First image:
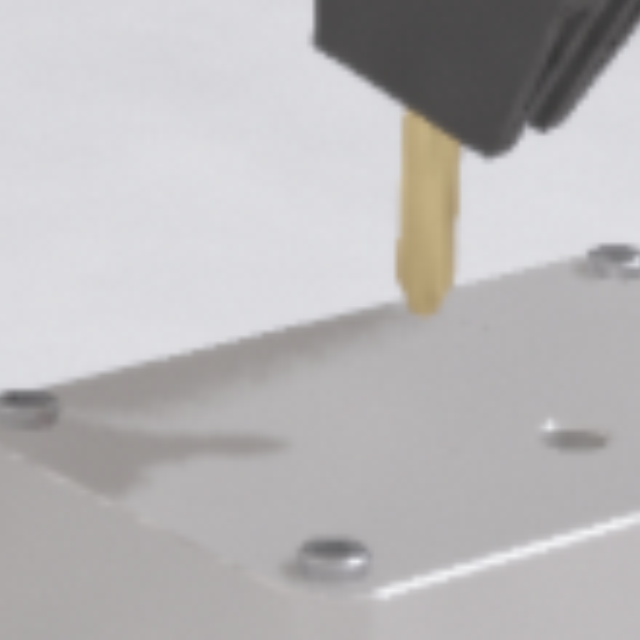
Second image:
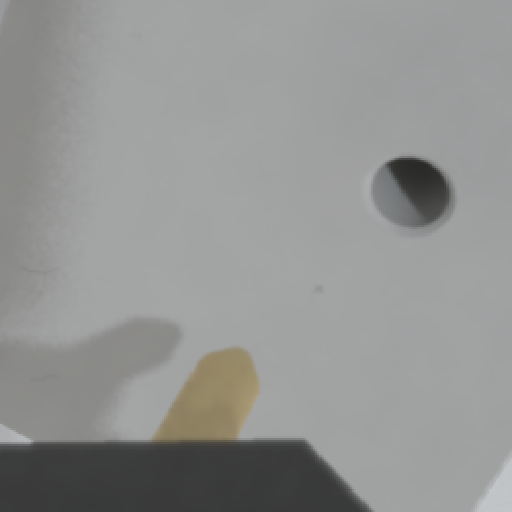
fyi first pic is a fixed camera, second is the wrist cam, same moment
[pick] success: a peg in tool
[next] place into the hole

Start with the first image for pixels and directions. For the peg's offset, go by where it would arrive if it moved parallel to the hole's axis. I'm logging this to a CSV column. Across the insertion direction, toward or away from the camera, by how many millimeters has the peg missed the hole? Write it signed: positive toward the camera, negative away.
3.9
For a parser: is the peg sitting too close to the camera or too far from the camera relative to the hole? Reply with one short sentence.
It is too close to the camera.
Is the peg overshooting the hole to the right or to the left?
left
